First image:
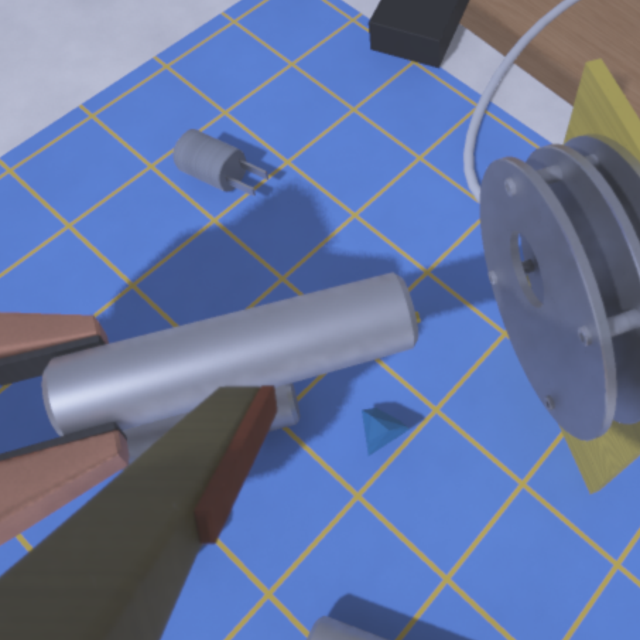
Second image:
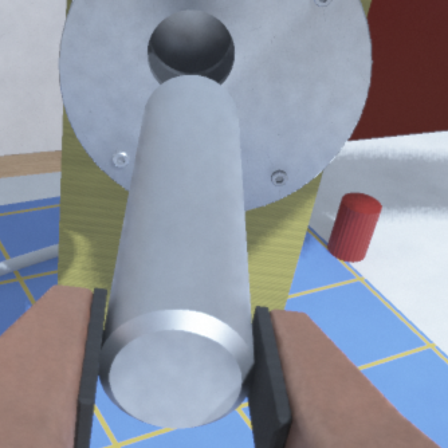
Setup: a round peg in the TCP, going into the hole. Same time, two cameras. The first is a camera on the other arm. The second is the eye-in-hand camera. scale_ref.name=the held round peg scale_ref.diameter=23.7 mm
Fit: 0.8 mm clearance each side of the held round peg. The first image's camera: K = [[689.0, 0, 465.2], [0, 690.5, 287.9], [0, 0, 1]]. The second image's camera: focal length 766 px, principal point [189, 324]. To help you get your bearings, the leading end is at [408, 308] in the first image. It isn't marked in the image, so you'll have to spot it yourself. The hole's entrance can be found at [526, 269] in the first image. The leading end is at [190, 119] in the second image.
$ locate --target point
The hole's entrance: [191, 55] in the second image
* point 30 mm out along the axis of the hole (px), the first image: [435, 298]
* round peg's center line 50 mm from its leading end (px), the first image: [239, 353]
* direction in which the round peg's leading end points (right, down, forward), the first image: [0.94, -0.25, 0.24]
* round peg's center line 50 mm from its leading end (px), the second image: [185, 219]
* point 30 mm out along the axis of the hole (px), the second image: [191, 99]
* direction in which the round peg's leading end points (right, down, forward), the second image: [0.02, -0.61, 0.79]
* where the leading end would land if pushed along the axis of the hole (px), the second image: [190, 59]
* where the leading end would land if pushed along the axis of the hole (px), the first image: [525, 271]
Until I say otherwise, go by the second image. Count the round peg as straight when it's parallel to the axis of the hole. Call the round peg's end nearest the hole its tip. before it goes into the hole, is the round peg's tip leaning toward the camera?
no
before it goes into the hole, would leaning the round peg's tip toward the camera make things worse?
no
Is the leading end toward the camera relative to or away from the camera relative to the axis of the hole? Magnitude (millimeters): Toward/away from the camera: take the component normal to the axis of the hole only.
away, 1.2 mm
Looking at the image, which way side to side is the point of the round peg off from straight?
Right
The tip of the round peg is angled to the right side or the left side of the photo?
It is angled to the right side.
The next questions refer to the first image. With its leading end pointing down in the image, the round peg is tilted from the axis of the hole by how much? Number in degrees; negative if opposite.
3
